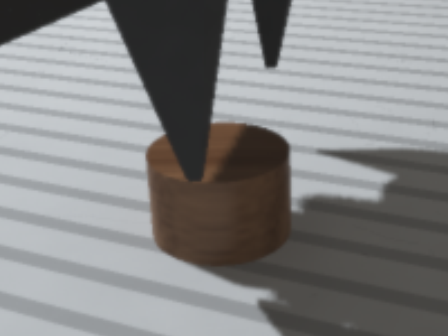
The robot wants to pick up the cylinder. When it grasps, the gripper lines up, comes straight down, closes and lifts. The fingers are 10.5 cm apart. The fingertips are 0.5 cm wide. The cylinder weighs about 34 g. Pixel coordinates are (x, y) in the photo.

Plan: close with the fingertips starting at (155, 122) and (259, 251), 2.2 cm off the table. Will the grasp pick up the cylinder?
Yes.
